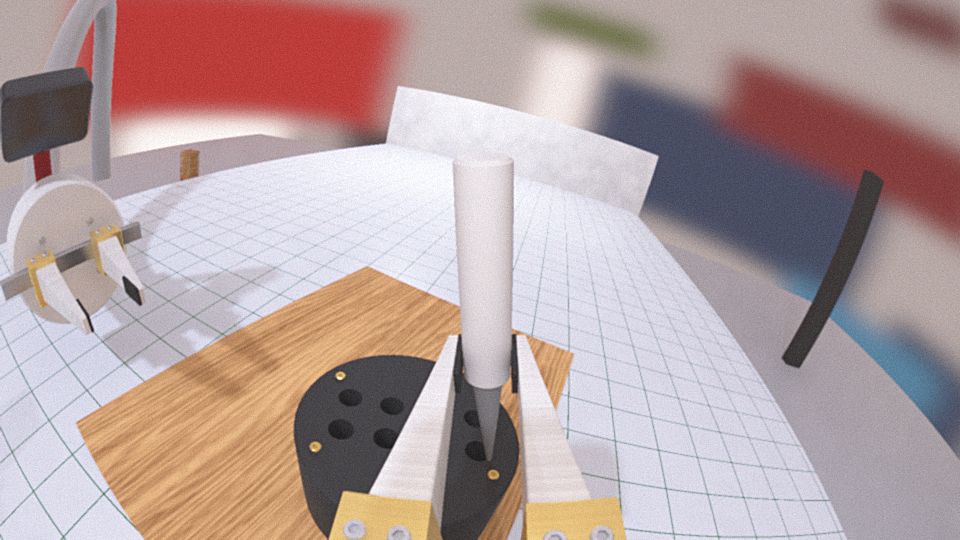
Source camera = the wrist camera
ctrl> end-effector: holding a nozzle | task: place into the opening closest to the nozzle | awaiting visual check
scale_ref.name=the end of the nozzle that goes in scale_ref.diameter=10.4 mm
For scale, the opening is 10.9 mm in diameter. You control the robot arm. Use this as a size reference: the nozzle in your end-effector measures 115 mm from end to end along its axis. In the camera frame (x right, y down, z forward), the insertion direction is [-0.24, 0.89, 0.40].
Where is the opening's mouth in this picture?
(477, 451)

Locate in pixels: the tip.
(489, 458)

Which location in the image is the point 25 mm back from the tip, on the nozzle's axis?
(488, 420)

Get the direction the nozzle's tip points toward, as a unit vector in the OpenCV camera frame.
[0.02, 0.89, 0.46]

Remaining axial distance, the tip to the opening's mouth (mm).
1 mm

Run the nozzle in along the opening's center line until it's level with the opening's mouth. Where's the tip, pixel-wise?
(488, 460)

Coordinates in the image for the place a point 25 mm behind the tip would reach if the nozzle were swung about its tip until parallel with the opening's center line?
(506, 418)

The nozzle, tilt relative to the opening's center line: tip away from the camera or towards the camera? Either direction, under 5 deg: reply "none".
Away

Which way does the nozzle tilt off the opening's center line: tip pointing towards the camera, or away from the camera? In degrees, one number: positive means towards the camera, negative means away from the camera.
-7

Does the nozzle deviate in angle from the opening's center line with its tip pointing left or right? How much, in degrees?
13 deg right

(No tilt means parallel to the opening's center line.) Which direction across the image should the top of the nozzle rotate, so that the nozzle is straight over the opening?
Right

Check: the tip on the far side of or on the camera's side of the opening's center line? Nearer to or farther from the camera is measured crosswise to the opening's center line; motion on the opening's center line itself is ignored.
Camera's side
